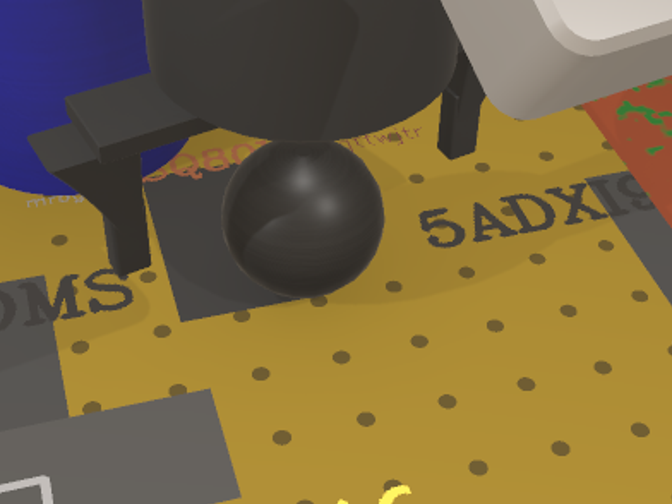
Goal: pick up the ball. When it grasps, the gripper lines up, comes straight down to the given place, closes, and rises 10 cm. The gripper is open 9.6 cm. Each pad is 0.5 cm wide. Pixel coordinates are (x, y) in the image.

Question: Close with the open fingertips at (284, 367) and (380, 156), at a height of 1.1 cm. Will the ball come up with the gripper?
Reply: Yes.
